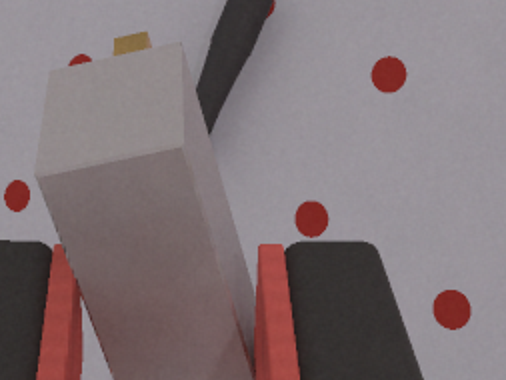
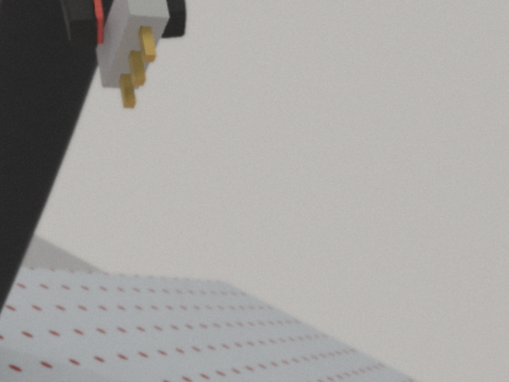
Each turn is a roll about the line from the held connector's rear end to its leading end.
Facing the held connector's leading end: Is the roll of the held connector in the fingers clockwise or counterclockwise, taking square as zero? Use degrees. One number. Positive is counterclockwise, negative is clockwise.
-15
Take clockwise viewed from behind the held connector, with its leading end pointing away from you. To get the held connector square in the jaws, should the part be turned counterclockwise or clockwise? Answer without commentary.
clockwise
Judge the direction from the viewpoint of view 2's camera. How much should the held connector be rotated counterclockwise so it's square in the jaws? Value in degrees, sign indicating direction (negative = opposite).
+15
